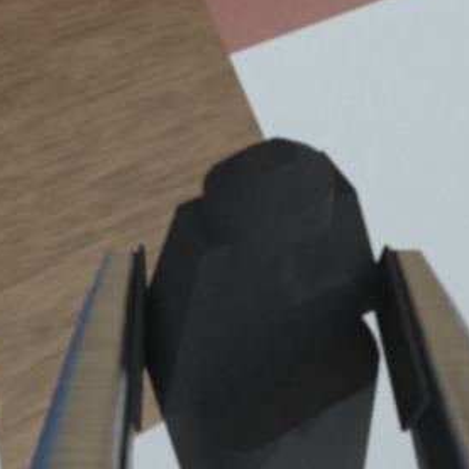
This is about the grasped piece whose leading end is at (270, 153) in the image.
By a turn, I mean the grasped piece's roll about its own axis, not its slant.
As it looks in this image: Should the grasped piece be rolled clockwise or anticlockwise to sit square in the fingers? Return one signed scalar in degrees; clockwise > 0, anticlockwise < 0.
+23
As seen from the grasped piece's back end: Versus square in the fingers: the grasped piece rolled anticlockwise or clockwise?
Clockwise
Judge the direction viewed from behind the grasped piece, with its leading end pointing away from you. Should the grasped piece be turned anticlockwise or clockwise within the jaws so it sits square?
Anticlockwise
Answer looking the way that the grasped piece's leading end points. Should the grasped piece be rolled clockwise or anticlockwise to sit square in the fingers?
Anticlockwise
